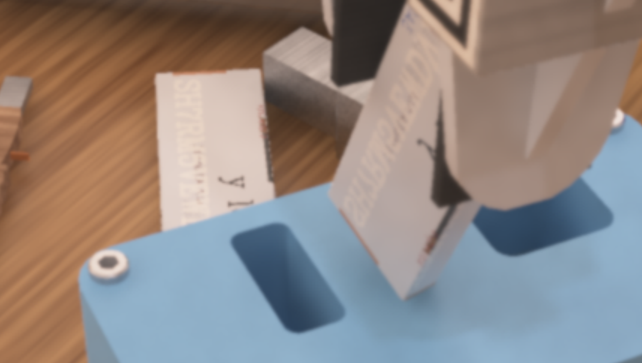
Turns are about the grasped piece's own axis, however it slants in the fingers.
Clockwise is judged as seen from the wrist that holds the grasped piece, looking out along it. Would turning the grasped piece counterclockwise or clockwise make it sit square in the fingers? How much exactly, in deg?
11° clockwise

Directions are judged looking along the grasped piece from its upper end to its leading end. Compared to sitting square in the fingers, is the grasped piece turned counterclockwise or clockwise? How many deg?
11° counterclockwise

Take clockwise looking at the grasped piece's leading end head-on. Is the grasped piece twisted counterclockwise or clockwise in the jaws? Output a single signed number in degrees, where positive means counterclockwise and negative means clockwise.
-11

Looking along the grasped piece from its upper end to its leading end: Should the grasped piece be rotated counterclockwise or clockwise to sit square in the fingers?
Clockwise
